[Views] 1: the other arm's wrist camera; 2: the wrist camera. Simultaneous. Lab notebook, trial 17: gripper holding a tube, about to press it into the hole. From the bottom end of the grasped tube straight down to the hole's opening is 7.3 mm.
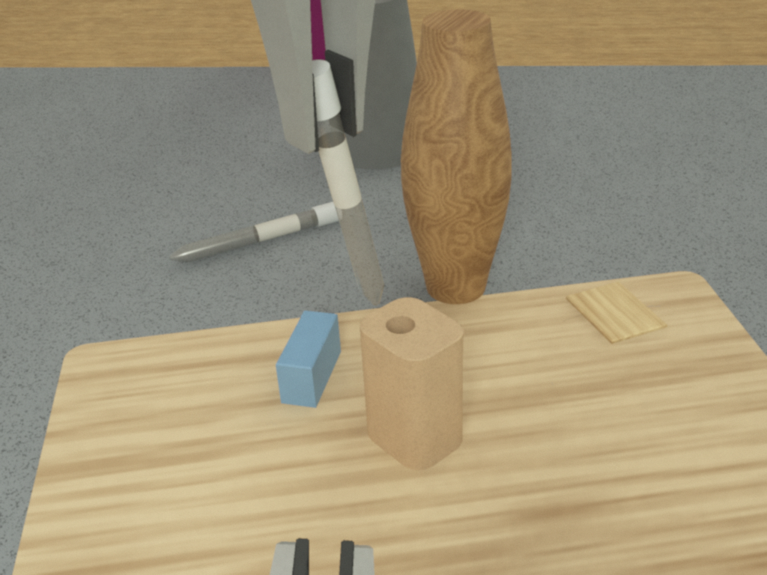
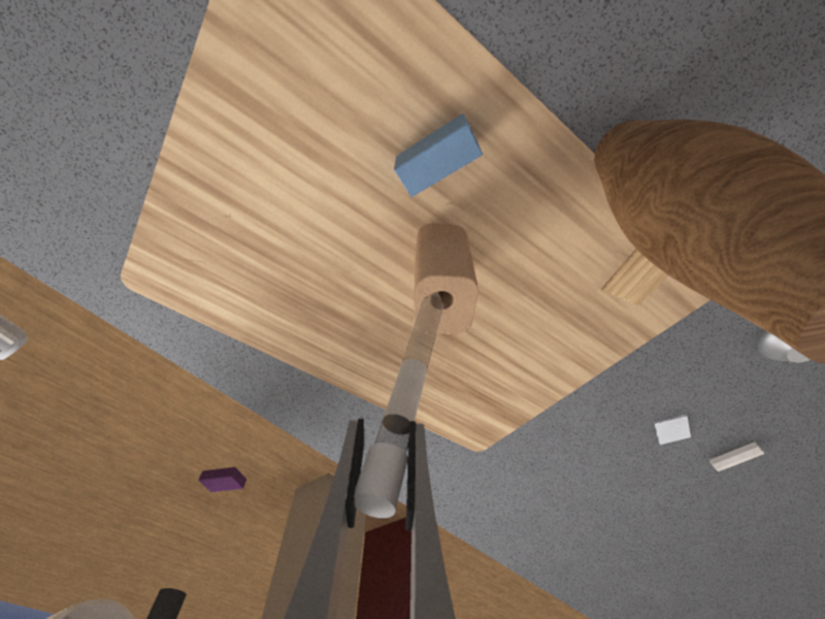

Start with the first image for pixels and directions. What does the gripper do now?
Tilt the tube's rear end 9° to the right and 7° away from the viewer, pivoting on its leading end. Move the tube 8.4 mm to the right and 4.1 mm toward the viewer. Then guide it straight in.
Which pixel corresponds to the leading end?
(376, 303)
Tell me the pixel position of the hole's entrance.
(400, 324)
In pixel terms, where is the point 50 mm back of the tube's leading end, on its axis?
(345, 193)
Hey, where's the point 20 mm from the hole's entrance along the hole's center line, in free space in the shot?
(398, 279)
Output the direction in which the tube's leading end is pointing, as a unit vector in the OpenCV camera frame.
[0.19, 0.73, 0.65]
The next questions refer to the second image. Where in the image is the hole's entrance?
(441, 300)
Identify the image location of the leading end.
(435, 294)
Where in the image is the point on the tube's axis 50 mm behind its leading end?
(412, 374)
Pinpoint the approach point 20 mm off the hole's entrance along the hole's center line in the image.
(443, 327)
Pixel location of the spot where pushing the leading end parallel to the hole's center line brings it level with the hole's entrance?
(435, 284)
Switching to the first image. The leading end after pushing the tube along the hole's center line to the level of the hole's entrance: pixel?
(377, 319)
